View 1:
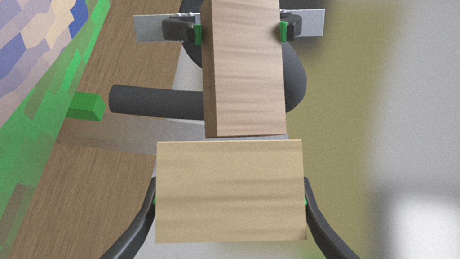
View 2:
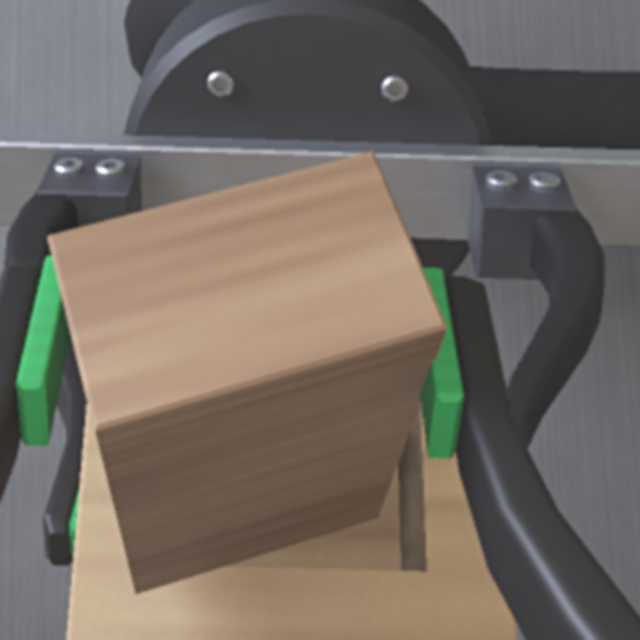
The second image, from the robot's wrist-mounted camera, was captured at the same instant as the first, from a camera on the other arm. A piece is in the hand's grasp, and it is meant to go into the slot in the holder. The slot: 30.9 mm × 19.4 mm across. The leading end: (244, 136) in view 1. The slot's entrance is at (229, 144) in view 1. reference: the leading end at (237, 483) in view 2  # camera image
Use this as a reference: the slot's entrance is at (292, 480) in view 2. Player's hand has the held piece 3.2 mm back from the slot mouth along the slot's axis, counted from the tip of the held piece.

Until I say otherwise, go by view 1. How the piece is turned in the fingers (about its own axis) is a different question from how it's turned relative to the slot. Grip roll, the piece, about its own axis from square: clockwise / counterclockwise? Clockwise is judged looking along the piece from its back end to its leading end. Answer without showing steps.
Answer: counterclockwise
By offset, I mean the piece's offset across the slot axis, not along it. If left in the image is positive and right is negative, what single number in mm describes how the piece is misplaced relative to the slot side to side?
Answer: -6.3 mm
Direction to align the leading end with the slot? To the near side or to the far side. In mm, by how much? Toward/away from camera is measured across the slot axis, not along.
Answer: near side, 1.4 mm
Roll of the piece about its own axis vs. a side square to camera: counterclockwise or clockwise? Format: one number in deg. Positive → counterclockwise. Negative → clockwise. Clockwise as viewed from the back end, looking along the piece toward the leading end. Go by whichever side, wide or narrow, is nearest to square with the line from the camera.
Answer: 23
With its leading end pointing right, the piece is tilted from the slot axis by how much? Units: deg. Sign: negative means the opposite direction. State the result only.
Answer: 1
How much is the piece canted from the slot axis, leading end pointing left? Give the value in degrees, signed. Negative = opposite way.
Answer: -1
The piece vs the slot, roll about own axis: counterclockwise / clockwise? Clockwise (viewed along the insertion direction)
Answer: counterclockwise
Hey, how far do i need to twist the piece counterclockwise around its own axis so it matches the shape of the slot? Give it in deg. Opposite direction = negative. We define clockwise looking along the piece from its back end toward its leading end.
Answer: -19
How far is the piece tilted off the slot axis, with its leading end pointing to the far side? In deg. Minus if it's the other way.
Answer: 5
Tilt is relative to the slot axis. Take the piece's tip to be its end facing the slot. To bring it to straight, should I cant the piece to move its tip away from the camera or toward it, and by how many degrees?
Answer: Tip toward the camera, 5°
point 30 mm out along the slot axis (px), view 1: (227, 71)
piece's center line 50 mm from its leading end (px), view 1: (238, 15)
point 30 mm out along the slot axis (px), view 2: (296, 418)
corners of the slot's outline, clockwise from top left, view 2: (166, 395), (420, 401), (427, 571), (156, 564)
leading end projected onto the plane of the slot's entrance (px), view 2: (237, 489)
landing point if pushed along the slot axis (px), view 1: (245, 144)
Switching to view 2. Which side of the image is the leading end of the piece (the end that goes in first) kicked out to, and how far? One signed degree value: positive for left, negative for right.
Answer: 2°
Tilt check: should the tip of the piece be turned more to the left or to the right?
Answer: right
